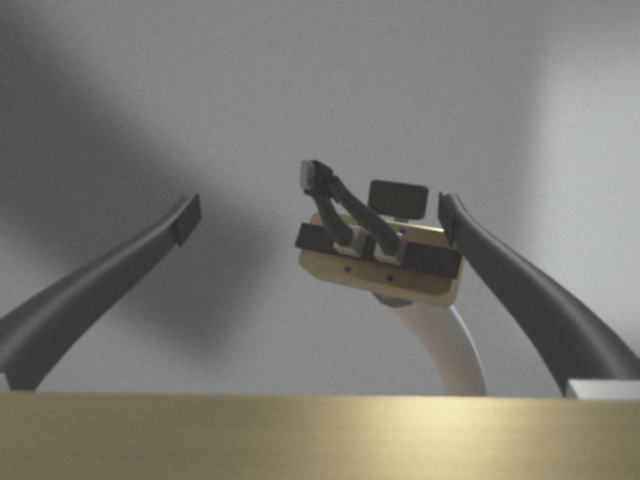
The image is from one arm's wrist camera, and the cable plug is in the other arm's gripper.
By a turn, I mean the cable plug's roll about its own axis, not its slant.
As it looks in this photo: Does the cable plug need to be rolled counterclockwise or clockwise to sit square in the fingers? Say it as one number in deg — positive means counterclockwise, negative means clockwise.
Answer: -8.9

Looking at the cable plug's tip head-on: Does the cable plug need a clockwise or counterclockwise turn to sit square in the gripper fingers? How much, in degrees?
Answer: 8.9° clockwise

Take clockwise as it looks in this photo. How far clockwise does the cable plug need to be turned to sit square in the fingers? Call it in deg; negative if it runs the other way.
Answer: 8.9

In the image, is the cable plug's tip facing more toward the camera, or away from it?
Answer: Toward

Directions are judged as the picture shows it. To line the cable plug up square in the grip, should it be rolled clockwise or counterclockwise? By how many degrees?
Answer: 8.9° clockwise
